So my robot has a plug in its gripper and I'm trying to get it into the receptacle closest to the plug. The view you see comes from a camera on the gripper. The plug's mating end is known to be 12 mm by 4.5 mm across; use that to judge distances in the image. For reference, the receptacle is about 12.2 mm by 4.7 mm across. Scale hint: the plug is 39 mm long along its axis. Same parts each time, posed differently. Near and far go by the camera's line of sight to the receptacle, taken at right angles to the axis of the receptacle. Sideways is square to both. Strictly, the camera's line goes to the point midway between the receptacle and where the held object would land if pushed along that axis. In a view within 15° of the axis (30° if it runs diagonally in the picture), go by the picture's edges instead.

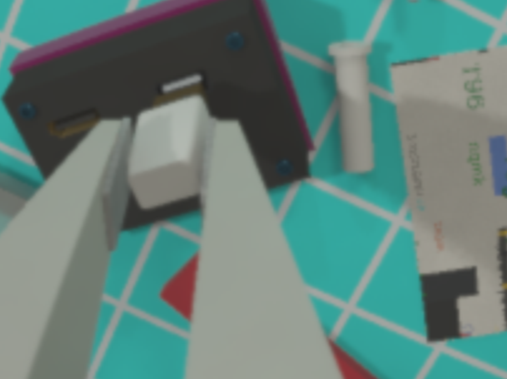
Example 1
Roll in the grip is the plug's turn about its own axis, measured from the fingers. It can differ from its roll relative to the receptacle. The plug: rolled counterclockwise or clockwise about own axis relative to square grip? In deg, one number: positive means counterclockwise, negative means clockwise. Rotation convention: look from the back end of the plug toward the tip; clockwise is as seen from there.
+20
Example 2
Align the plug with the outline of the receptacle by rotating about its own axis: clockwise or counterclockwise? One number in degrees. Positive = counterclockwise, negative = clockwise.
0
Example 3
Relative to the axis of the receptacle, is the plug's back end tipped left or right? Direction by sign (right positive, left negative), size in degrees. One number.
0
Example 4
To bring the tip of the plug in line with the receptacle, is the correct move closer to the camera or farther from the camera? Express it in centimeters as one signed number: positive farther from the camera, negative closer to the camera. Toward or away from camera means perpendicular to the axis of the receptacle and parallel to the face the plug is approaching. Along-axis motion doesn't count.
-0.01
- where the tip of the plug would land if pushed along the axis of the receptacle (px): (182, 88)

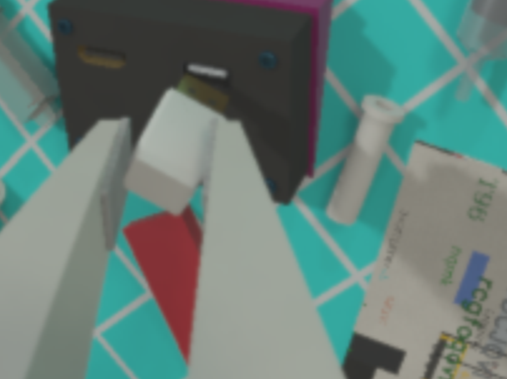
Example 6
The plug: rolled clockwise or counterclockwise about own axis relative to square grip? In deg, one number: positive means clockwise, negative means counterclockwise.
+28
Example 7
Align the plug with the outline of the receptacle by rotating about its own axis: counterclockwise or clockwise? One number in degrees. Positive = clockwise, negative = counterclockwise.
-28
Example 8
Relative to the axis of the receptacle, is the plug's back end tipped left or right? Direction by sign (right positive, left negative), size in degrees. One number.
+8
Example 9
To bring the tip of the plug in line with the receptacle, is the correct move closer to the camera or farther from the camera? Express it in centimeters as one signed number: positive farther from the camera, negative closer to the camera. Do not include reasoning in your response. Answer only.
+0.16
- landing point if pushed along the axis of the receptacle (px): (216, 77)

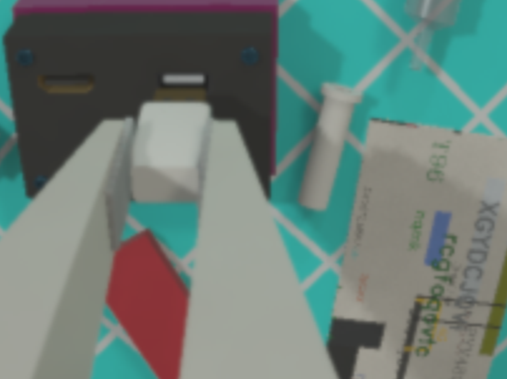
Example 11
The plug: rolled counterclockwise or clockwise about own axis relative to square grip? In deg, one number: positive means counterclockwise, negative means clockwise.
0
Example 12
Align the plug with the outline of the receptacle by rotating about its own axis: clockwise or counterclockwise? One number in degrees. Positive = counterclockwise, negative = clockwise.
0
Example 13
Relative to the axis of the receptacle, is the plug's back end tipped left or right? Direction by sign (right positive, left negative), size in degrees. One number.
0
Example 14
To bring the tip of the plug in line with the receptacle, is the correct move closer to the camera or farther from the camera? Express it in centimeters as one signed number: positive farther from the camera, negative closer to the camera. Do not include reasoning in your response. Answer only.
0.00
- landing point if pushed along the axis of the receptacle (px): (183, 83)

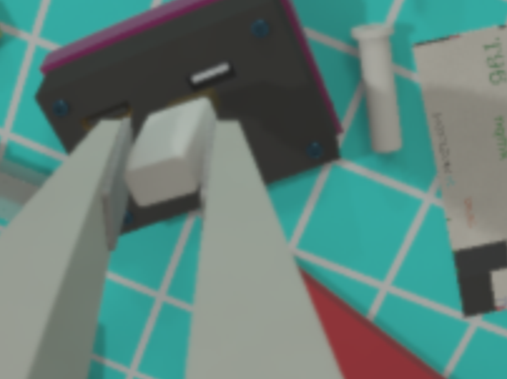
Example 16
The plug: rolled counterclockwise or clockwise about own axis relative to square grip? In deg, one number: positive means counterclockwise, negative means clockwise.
+22
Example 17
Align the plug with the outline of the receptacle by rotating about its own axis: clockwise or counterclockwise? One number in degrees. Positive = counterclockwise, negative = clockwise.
+1
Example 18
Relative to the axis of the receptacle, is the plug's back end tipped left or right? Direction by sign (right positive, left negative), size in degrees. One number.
-7
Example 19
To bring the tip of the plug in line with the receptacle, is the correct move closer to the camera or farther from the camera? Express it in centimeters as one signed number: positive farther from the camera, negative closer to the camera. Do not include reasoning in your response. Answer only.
-0.19
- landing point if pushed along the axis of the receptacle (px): (197, 82)

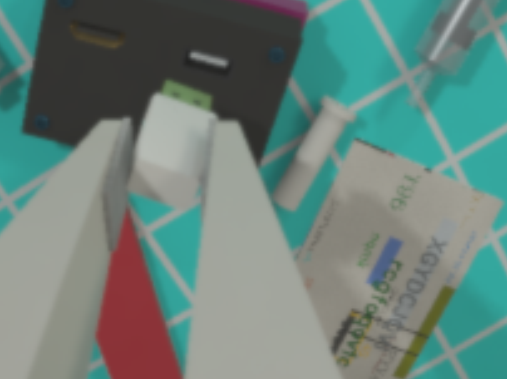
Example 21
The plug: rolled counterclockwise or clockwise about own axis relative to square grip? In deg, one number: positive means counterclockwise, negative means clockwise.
-21
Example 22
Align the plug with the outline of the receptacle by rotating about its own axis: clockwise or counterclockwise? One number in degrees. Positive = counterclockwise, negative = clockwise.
+5
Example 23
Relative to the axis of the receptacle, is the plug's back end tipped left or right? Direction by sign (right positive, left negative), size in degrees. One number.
-2
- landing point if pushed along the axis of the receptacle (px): (192, 61)

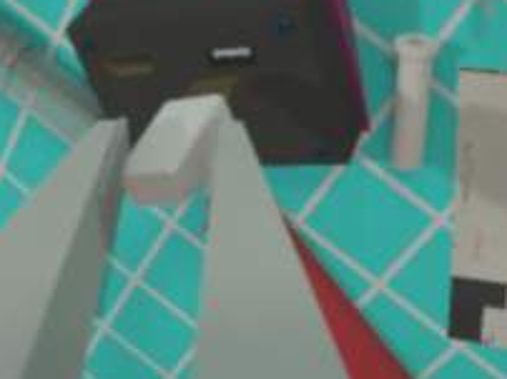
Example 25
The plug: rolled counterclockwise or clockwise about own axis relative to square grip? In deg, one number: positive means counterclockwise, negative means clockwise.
+21
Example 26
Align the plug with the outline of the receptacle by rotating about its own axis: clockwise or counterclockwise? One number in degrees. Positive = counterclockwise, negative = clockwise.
-4
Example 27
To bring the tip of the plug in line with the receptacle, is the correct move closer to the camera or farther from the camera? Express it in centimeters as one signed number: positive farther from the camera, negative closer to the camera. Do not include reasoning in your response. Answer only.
-0.10
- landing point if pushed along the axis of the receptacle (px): (234, 62)
